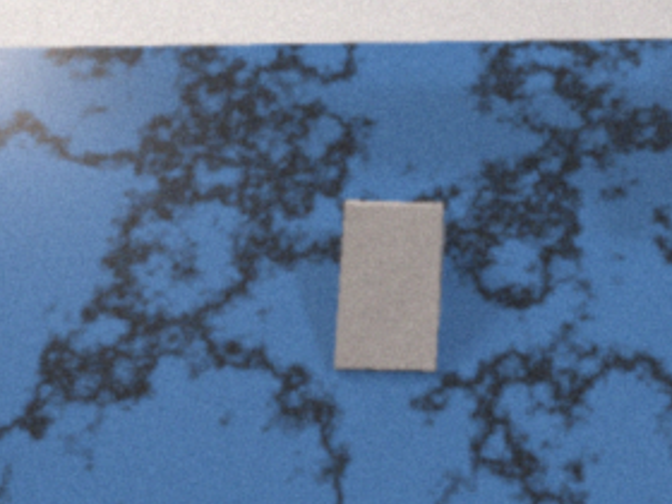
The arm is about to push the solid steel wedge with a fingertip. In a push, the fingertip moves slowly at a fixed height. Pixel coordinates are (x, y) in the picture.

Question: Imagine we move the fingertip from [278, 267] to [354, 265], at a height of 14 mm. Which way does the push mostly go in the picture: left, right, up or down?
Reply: right

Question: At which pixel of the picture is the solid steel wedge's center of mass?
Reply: [392, 270]

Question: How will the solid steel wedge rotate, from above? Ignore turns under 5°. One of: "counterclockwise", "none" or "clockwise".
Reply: none
